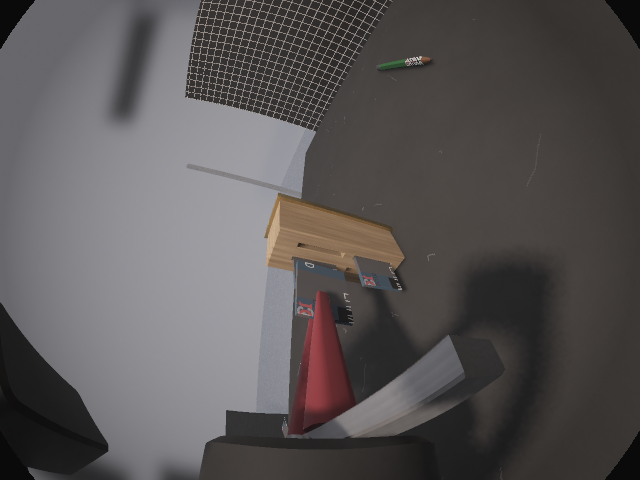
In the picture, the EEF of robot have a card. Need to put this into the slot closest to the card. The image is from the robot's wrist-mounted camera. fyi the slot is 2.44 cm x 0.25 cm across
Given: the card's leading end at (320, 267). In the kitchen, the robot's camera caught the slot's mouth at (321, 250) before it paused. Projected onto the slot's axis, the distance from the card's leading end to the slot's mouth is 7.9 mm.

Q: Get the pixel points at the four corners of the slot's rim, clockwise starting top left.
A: (299, 243), (343, 253), (341, 257), (297, 247)

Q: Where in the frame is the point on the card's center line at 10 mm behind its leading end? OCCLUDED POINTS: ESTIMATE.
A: (321, 281)

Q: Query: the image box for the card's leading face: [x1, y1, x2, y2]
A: [296, 259, 343, 274]

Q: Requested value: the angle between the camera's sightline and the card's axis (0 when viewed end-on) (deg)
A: 40°

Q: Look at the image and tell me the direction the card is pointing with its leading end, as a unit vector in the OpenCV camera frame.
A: [-0.06, -0.55, 0.84]

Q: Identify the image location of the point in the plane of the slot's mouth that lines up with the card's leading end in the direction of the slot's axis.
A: (318, 256)

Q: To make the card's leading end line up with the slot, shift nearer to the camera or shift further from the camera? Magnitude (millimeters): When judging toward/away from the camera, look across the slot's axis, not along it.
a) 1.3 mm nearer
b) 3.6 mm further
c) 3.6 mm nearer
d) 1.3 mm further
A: c

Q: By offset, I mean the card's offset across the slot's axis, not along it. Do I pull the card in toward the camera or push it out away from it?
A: Pull it in toward the camera, 3.6 mm.

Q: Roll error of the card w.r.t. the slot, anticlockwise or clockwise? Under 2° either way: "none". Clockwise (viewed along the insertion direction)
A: none

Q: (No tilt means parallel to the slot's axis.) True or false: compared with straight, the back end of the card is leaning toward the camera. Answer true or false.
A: true

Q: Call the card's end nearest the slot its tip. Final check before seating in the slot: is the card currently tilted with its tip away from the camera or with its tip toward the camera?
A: It is tilted with its tip 6° away from the camera.

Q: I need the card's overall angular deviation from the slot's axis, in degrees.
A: 7°
